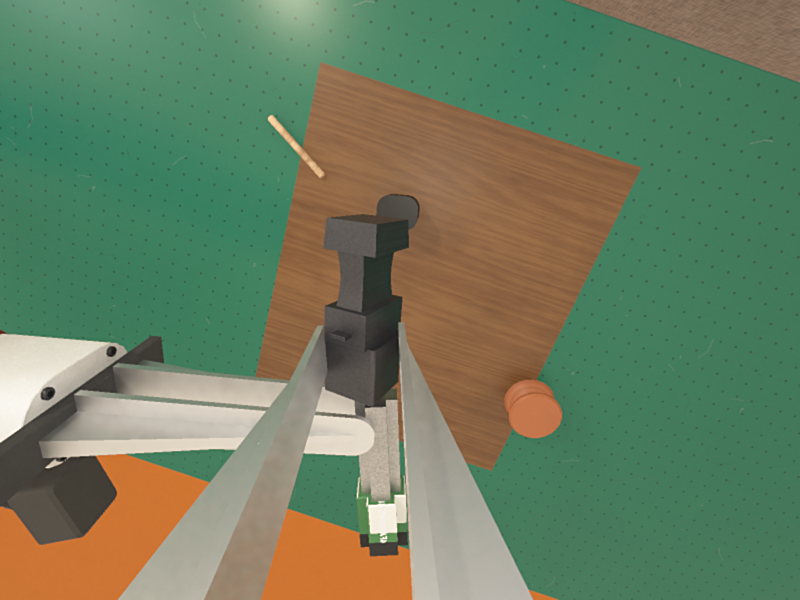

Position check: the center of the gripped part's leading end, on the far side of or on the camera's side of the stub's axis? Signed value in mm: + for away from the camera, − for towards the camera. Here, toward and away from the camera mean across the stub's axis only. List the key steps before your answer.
Leading end at [362, 385], stub at [376, 394]
Gap along the axis ≈ 7.1 mm
Pushed straight on, it lands at [363, 399]
Its miss has a component of 3.4 px towards the camera
Scale that way ≈ 1.32 px/mm
Offset = 3.4 / 1.32 = 2.6 mm
So: -2.6

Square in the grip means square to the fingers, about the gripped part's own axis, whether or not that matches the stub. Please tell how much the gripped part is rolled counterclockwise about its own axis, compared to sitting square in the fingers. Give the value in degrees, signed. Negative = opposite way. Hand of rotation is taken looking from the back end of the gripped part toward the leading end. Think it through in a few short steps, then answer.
Across its leading end, its midline runs from [340, 377] to [386, 393]
Square in the fingers, that would run from [334, 384] to [390, 386]
So it's rolled about 29° clockwise
So: -29

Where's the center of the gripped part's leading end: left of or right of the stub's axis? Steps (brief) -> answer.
Leading end at [362, 385], stub at [376, 394]
Gap along the axis ≈ 7.1 mm
Pushed straight on, it lands at [363, 399]
Its miss has a component of 12.8 px left
Scale that way ≈ 2.31 px/mm
Offset = 12.8 / 2.31 = 5.5 mm
So: left

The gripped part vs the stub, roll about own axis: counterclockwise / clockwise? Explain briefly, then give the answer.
Across its leading end, its midline runs from [340, 377] to [386, 393]
Matched to the stub, that would run from [334, 384] to [390, 386]
So it's rolled about 29° clockwise
So: clockwise

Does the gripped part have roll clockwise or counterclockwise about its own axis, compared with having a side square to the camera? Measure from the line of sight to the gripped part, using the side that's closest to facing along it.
clockwise

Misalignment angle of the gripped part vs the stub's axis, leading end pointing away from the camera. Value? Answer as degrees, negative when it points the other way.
-1
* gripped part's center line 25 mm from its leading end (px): [364, 330]
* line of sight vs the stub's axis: 56 degrees
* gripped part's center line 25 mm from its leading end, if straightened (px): [358, 331]
